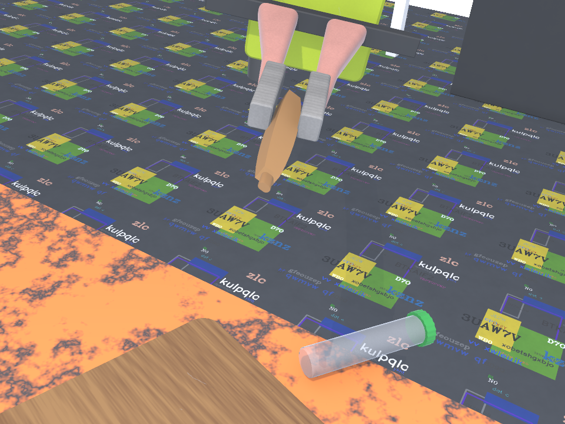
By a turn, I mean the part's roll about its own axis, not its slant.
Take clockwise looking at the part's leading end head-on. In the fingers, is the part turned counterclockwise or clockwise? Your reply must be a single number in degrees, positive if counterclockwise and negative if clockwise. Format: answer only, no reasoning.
-25

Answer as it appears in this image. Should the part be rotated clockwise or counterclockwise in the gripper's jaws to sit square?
counterclockwise

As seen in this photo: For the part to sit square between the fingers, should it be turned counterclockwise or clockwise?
counterclockwise

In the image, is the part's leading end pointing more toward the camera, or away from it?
toward

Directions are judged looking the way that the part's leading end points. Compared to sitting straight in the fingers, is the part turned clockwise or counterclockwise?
counterclockwise
